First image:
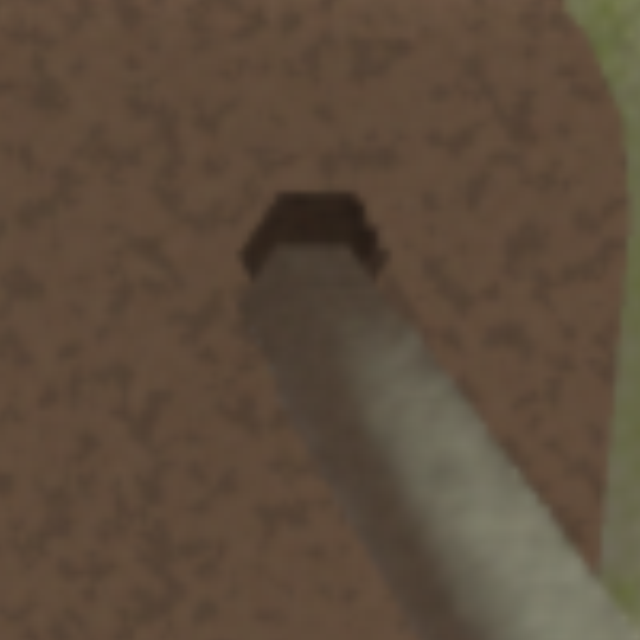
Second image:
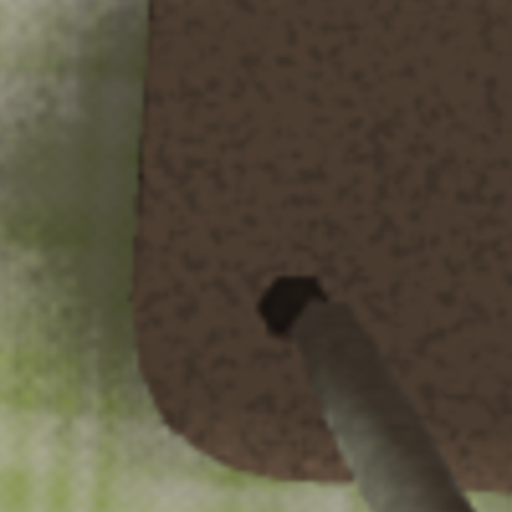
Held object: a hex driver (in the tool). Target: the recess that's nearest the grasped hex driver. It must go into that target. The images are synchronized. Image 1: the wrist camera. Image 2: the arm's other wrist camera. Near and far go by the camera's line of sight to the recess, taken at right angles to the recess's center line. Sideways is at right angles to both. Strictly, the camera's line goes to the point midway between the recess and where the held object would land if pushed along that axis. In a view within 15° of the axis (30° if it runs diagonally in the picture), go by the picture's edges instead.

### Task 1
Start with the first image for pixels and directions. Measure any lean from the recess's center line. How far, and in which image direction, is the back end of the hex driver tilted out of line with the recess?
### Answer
2° to the left
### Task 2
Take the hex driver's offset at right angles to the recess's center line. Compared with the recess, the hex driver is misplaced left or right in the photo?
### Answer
Left
